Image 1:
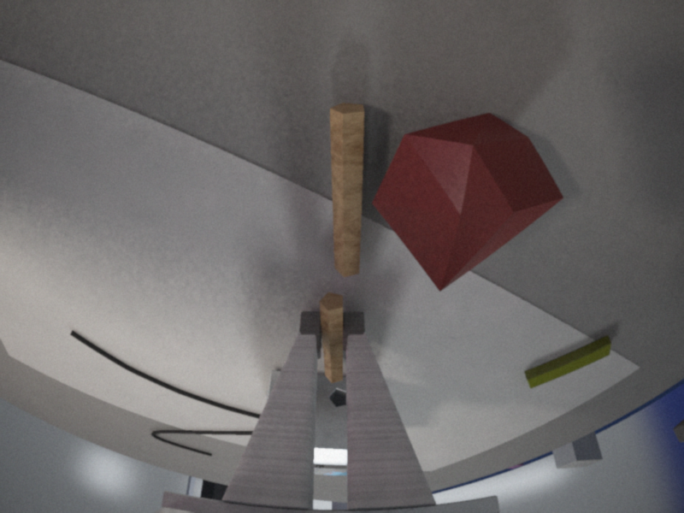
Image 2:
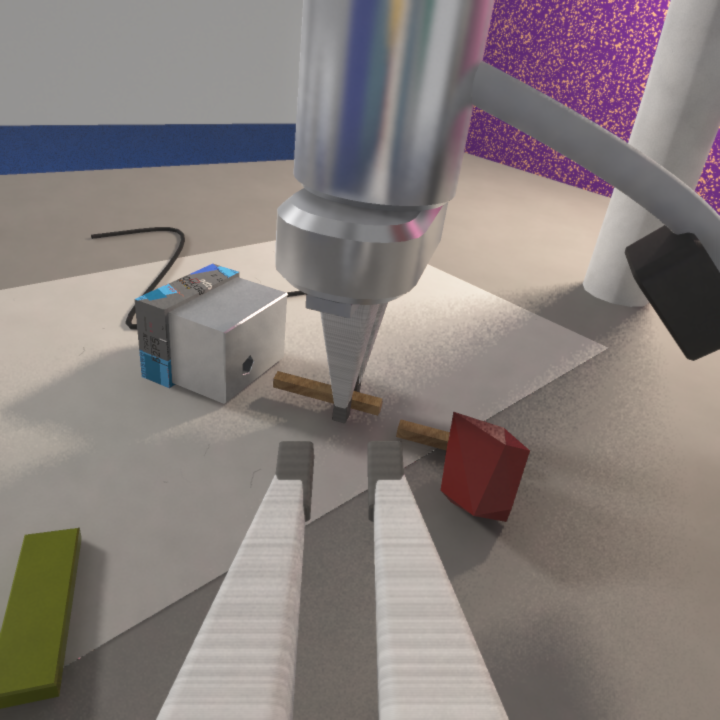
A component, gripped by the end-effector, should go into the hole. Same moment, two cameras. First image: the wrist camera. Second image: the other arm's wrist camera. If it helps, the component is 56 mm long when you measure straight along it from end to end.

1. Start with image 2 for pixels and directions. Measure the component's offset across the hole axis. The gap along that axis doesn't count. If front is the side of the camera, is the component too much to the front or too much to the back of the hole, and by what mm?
Too much to the back, 6.9 mm.
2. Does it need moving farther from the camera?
No.
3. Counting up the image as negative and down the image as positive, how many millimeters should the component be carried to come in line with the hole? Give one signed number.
-1.5 mm
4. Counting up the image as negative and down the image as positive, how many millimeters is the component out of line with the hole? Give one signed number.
+1.5 mm
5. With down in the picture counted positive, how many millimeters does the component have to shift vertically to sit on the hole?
-1.5 mm
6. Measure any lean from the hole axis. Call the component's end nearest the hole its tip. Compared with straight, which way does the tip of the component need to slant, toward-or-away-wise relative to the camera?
Away from the camera
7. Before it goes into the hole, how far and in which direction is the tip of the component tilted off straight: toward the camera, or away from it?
7° toward the camera
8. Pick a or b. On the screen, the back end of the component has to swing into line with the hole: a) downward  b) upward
a
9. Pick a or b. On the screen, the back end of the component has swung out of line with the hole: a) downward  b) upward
b
